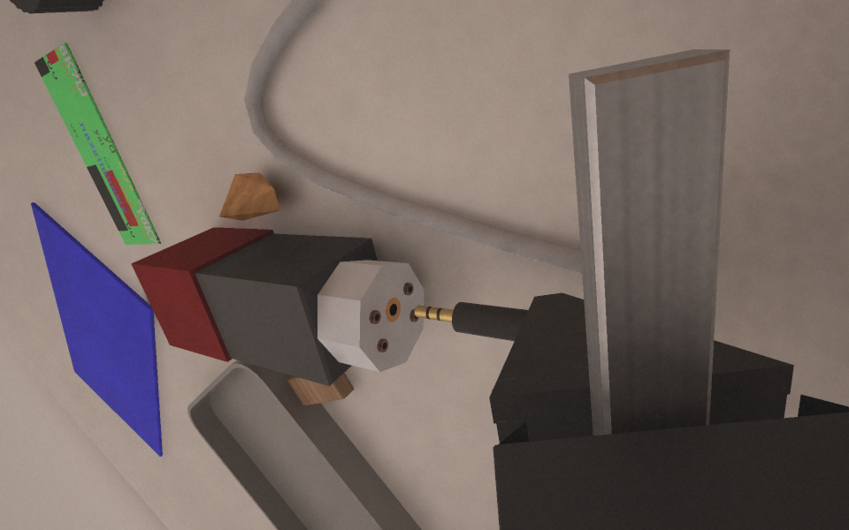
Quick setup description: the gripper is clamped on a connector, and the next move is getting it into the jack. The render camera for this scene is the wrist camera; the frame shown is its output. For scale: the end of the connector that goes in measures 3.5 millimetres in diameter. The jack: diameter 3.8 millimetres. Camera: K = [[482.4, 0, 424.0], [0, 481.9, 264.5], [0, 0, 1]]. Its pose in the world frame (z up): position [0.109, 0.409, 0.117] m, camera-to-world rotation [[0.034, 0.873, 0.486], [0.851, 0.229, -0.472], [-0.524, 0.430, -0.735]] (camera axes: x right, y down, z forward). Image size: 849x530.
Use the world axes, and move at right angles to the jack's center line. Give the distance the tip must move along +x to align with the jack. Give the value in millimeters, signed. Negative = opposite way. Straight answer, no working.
3
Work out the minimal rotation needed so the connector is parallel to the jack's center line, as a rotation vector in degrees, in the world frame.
[0, 0, 0]
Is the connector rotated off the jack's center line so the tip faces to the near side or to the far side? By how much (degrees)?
0.3° to the near side
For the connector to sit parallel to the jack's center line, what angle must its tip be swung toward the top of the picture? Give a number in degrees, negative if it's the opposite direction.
0.2
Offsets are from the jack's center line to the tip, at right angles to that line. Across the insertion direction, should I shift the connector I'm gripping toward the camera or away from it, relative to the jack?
I should shift it away from the camera.
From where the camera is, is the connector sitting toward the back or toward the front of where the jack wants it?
front
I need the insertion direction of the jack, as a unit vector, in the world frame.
[0.18, -0.98, 0.00]
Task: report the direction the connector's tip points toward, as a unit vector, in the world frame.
[0.18, -0.98, 0.01]
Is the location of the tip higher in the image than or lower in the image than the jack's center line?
higher
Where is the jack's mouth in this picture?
(393, 309)
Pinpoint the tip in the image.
(416, 311)
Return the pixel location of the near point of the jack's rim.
(389, 309)
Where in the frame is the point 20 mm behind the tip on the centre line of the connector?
(479, 319)
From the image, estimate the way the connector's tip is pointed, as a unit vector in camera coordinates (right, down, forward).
[-0.83, -0.06, 0.55]
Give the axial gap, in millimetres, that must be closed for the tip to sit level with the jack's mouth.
11 mm
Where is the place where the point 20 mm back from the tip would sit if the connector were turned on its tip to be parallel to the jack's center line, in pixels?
(479, 320)
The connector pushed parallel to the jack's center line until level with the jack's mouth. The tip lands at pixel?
(385, 306)
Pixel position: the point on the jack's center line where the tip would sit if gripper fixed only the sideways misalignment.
(424, 314)
